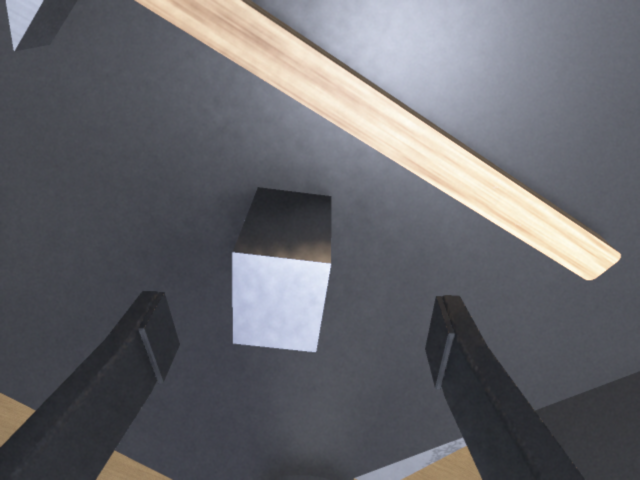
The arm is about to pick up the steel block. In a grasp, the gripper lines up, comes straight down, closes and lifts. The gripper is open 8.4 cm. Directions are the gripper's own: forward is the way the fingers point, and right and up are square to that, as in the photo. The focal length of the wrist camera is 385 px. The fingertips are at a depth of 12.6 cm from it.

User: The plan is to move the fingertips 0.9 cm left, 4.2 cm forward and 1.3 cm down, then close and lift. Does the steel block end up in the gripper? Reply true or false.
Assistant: true

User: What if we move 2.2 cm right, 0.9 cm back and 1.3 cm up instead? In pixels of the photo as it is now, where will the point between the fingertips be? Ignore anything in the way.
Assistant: (373, 311)

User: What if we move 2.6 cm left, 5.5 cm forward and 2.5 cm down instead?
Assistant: (257, 274)
